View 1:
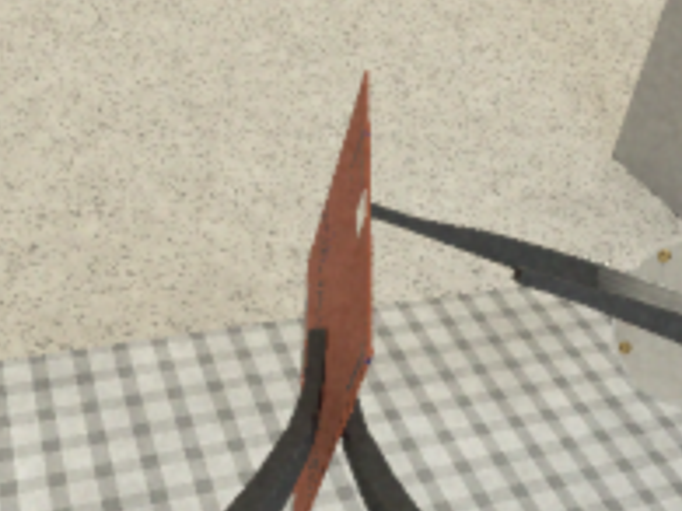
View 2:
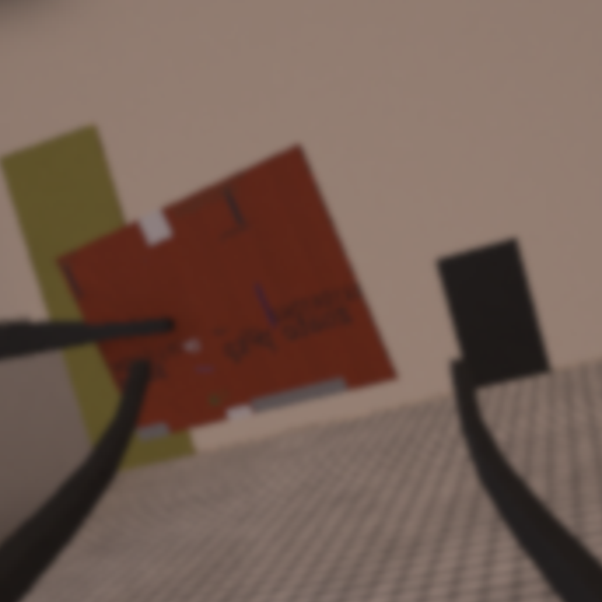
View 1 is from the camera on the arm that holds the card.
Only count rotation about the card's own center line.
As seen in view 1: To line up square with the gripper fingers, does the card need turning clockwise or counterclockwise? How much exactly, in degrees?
counterclockwise, 15 degrees
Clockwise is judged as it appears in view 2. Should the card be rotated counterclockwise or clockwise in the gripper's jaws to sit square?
clockwise
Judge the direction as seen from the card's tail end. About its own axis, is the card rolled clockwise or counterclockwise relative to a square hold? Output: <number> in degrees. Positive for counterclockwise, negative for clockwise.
-15
